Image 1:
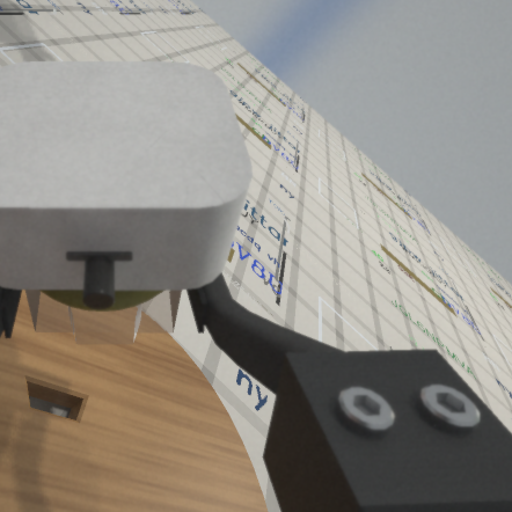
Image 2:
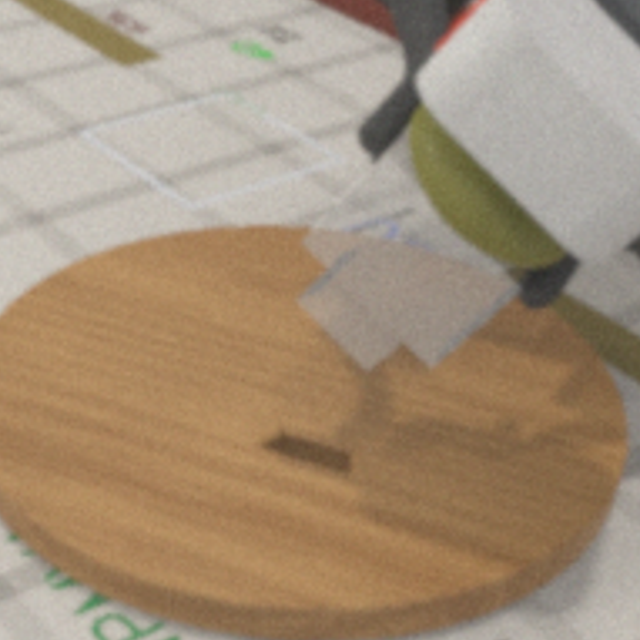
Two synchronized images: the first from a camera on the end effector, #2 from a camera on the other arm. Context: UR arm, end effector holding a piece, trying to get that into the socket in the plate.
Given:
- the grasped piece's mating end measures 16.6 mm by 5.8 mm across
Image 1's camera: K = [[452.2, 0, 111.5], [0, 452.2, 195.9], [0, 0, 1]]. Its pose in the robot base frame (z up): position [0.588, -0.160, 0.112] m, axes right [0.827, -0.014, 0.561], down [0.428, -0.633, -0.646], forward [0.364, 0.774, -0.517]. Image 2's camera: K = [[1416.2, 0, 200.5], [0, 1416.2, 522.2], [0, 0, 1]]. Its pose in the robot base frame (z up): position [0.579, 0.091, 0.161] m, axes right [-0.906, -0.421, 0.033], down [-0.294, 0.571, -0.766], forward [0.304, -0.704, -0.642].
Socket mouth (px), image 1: (56, 400)
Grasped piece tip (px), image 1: (105, 333)
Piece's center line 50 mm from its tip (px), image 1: (101, 172)
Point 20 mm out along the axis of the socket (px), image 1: (98, 365)
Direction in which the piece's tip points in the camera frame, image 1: [0.00, 0.70, 0.71]
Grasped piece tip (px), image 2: (336, 330)
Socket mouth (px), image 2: (311, 448)
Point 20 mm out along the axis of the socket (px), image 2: (321, 354)
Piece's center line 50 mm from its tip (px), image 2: (561, 114)
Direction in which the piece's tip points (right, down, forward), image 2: [-0.58, 0.53, 0.62]
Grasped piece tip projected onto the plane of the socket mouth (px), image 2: (321, 463)
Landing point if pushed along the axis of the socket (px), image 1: (46, 384)

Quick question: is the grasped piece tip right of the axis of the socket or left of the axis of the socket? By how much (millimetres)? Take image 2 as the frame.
Right, 2 mm

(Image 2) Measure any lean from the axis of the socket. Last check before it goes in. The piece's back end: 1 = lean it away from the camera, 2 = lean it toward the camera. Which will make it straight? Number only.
1

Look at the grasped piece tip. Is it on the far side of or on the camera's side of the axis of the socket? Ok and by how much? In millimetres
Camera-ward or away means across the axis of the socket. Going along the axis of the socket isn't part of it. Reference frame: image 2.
Camera's side, 4 mm

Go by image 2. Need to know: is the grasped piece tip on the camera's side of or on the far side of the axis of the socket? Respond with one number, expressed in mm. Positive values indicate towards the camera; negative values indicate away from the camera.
4
